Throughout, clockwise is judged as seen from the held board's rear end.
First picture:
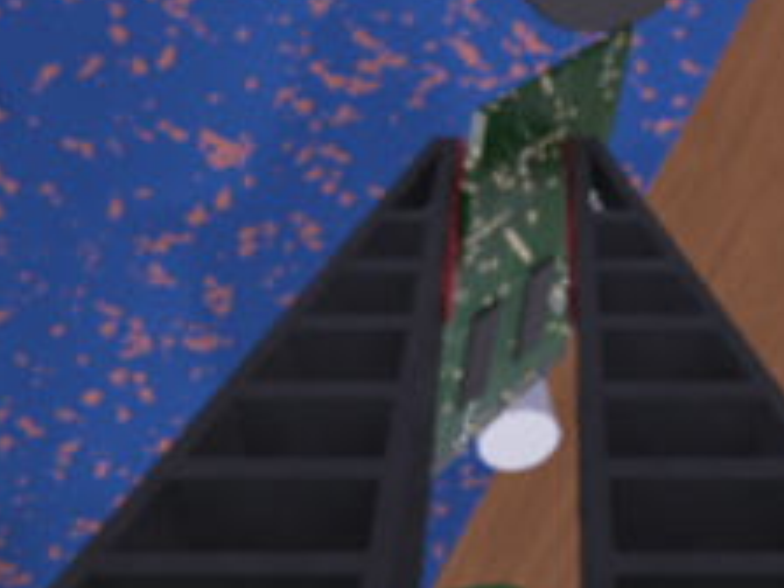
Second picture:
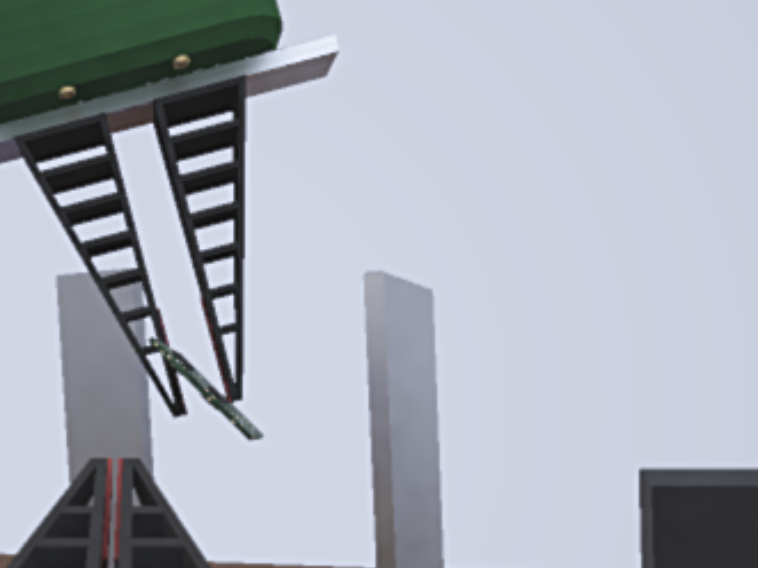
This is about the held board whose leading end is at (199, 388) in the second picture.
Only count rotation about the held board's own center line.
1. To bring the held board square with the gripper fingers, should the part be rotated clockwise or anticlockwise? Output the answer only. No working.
anticlockwise
